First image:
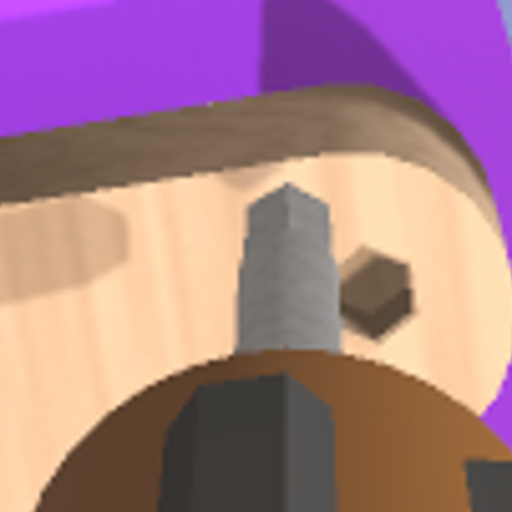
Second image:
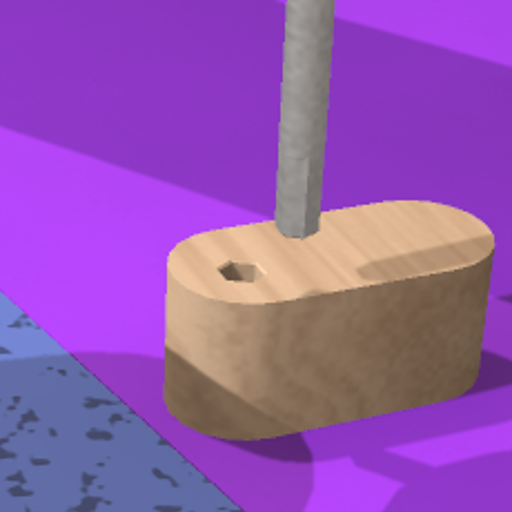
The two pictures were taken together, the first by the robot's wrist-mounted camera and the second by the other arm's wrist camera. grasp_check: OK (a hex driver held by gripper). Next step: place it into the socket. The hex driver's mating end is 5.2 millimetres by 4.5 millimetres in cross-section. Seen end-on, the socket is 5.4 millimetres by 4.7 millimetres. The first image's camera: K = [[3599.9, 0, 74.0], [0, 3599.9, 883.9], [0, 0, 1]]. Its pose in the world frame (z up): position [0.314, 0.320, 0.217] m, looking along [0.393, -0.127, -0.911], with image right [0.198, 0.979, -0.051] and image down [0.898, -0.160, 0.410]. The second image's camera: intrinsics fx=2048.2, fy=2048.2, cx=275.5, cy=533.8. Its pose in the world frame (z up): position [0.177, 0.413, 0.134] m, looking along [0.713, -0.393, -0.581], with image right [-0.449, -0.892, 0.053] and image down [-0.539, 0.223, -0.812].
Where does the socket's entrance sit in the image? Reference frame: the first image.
(367, 296)
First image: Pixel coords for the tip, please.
(288, 228)
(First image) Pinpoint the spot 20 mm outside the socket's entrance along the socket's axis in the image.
(376, 398)
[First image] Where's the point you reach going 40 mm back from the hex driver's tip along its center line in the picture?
(288, 466)
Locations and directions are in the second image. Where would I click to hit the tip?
(296, 230)
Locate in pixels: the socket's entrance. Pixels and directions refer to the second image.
(241, 270)
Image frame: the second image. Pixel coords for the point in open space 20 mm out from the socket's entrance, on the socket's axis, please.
(249, 112)
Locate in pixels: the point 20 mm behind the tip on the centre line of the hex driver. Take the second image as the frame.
(307, 62)
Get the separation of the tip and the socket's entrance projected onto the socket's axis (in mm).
7.8 mm
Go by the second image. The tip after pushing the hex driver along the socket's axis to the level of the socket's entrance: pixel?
(292, 291)
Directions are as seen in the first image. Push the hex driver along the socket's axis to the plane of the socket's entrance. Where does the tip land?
(287, 193)
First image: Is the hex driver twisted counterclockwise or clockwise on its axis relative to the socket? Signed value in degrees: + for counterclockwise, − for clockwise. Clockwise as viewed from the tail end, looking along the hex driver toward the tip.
-8
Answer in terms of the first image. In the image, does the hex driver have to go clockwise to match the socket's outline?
No.
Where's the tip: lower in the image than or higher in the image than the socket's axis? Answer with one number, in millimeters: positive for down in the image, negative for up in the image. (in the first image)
-5.7
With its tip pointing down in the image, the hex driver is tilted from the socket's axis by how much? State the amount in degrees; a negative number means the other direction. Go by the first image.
-1
